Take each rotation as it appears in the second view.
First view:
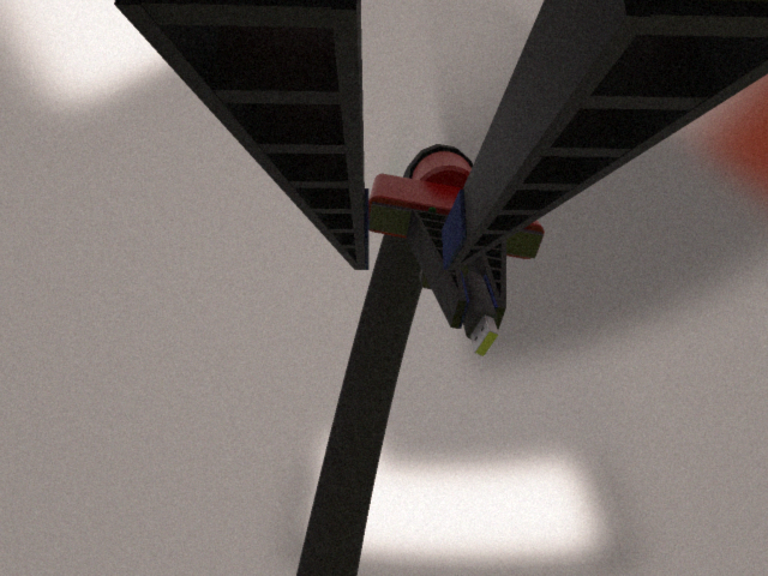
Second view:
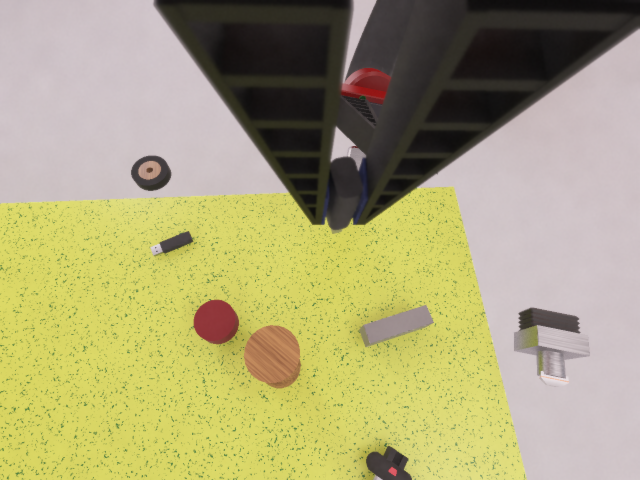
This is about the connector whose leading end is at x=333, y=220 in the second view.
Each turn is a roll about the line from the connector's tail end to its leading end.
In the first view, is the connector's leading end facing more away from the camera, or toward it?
toward
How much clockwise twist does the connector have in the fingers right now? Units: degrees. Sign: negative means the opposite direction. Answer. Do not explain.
-14
